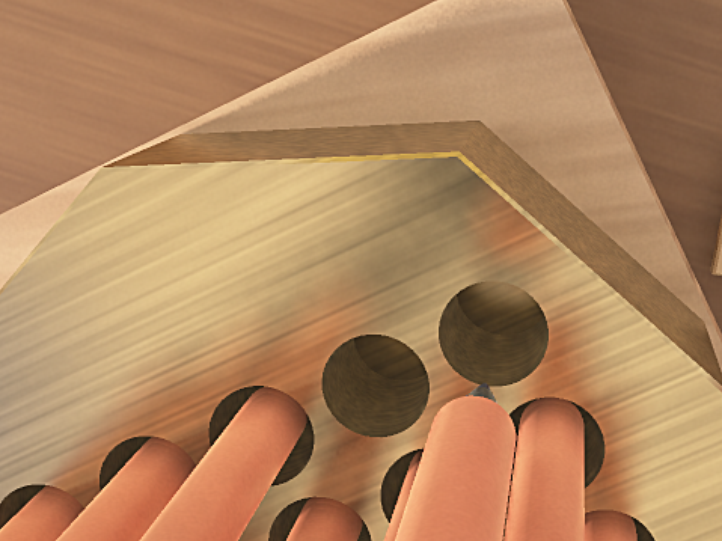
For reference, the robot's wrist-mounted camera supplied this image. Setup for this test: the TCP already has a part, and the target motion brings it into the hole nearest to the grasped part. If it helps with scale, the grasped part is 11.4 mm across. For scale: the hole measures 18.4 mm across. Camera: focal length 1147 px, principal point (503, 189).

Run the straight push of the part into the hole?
Yes. It's lined up and straight, so push it straight in.
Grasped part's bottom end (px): (484, 386)
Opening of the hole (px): (493, 334)
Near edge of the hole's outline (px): (505, 282)
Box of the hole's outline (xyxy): [438, 280, 548, 386]
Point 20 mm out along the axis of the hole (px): (483, 376)
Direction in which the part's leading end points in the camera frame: [0.07, -0.20, 0.98]
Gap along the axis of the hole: 0.021 m
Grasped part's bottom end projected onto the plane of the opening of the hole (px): (495, 340)
